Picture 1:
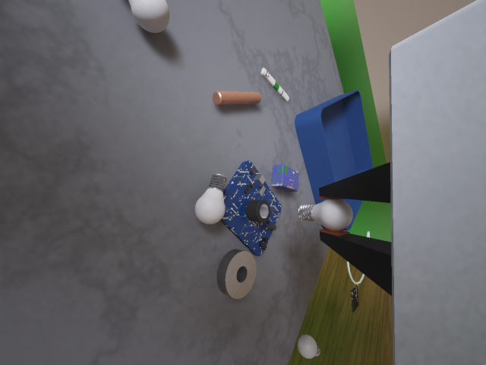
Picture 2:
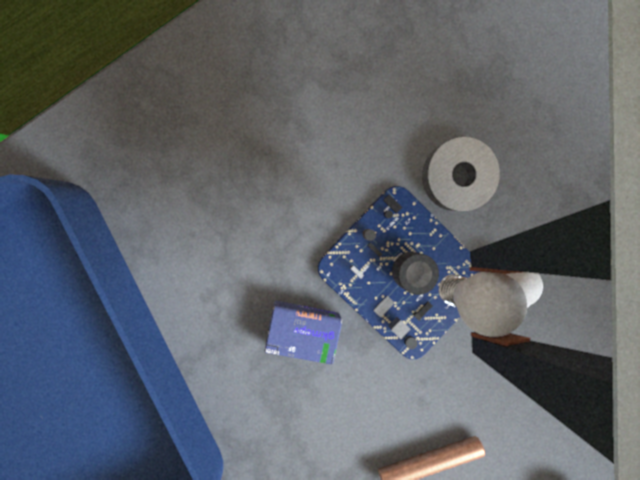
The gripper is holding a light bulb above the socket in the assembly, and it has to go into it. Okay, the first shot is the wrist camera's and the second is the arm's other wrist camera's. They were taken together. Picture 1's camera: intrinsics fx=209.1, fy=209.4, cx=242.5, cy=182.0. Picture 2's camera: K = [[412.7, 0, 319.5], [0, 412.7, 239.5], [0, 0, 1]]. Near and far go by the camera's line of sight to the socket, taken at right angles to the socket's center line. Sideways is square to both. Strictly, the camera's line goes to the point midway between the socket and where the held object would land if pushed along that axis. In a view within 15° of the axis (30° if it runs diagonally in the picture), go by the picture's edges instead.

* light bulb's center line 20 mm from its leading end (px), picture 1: x=326, y=213
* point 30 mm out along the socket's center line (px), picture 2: x=442, y=285

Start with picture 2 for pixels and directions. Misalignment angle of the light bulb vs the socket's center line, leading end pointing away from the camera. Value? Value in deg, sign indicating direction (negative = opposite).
-7

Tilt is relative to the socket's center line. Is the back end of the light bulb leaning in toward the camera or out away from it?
away

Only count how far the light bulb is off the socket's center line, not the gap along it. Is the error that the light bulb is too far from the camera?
Yes
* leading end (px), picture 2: x=451, y=288
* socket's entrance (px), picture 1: x=264, y=211
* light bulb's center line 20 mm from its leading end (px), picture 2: x=481, y=299
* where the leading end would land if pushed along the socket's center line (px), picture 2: x=421, y=274
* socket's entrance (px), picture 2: x=419, y=274
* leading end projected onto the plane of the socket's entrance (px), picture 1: x=263, y=211
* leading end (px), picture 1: x=302, y=212
